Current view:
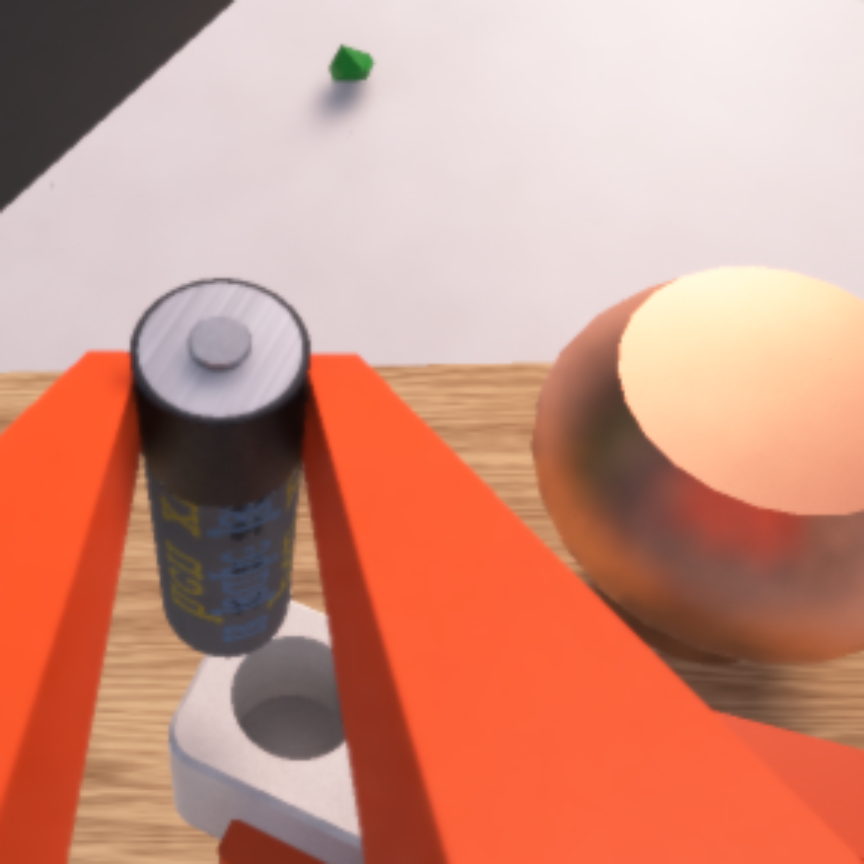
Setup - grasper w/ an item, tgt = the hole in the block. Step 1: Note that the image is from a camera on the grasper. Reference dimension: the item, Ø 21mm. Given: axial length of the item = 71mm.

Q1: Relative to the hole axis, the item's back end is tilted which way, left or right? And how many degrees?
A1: 0°

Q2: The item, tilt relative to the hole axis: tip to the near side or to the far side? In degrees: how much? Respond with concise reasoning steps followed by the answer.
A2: Tip at (226, 594)
50 mm back along its center line: (222, 437)
If it were straight, that would be at (224, 385)
The difference has a component of 48.1 px to the near side
At about 5.67 px/mm, that's 48.1 / 5.67 = 8.5 mm
Its back end leans asin(8.5 / 50) = 10° that way, so its tip points to the far side
Final answer: far side, 10°

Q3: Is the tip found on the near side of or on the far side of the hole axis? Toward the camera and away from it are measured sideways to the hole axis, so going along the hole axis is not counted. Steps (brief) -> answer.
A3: Tip at (226, 594), hole at (296, 695)
Gap along the axis ≈ 19.4 mm
Pushed straight in, it lands at (226, 657)
Its miss has a component of 34.8 px to the far side
Scale that way ≈ 5.39 px/mm
Offset = 34.8 / 5.39 = 6.5 mm
Final answer: far side

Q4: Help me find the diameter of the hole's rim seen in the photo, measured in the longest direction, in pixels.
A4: 132 px

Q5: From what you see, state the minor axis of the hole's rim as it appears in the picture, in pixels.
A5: 123 px

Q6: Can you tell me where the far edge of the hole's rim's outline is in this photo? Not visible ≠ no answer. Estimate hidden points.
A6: (296, 636)

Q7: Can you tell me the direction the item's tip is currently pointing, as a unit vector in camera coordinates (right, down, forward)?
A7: [0.01, 0.65, 0.76]
